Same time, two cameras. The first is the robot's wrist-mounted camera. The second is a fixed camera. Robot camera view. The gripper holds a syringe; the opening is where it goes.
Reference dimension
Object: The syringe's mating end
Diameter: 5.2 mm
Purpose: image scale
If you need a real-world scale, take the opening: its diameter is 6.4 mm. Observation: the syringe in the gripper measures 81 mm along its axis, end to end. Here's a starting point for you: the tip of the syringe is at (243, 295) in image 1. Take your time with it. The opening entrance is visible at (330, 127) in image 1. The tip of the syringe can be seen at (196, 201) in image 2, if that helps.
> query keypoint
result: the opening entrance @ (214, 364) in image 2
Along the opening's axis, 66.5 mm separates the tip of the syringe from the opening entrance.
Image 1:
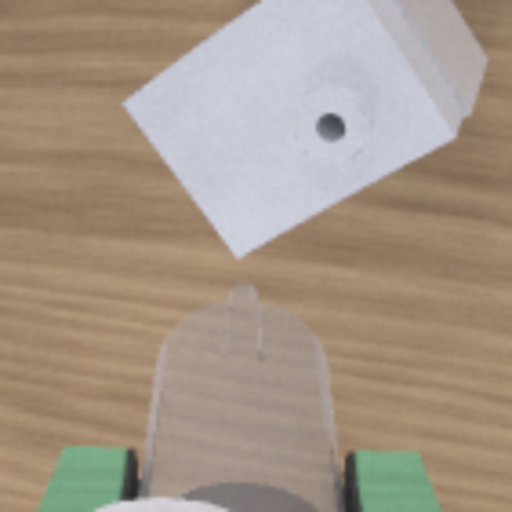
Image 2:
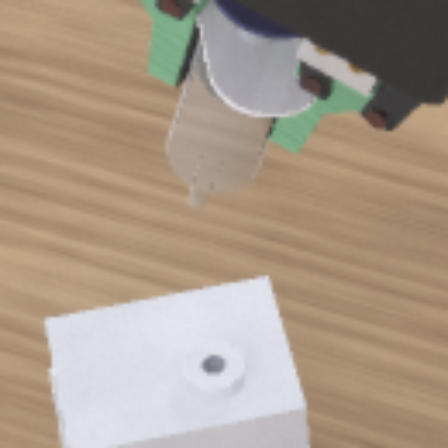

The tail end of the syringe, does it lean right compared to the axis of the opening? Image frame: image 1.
yes

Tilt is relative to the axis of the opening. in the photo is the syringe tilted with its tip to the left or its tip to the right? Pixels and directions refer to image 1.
left

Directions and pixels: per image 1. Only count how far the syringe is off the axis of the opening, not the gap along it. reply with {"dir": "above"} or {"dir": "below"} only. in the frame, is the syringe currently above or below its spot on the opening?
{"dir": "below"}

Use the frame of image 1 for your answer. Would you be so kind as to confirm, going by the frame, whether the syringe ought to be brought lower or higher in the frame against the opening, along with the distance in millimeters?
Higher, 6 mm

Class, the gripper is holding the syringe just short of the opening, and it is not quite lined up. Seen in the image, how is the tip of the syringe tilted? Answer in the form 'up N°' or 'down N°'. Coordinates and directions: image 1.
up 2°

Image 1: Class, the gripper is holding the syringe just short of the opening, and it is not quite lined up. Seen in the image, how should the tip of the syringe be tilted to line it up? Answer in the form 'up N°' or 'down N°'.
down 2°
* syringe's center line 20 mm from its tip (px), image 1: (242, 375)
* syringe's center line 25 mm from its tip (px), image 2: (218, 139)
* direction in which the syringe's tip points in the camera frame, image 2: [-0.23, 0.56, 0.79]
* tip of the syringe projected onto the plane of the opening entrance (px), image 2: (213, 383)
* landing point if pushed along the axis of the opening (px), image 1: (341, 154)
